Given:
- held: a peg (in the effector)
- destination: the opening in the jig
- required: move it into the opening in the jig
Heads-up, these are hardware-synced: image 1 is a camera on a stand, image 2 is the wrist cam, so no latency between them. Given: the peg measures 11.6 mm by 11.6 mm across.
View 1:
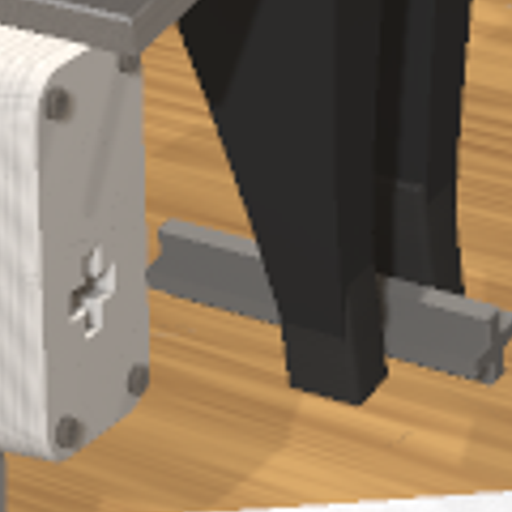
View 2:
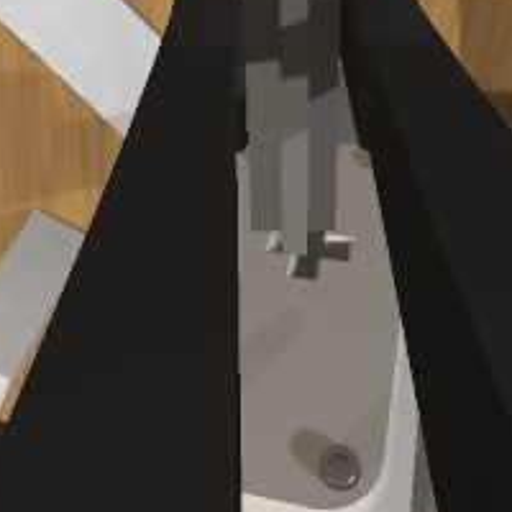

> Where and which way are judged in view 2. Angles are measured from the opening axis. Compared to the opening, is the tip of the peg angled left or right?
Left.
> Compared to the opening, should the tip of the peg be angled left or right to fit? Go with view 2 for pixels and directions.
Right.
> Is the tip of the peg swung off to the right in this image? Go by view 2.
No.
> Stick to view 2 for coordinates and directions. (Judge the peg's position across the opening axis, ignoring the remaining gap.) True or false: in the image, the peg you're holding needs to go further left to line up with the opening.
False
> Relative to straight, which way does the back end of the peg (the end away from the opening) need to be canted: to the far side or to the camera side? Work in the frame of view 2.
Camera side
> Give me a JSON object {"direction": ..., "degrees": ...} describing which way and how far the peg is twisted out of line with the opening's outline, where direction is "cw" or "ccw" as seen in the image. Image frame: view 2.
{"direction": "ccw", "degrees": 16}
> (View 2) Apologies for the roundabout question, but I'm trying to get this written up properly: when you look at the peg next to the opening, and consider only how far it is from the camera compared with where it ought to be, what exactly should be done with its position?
Move it farther from the camera
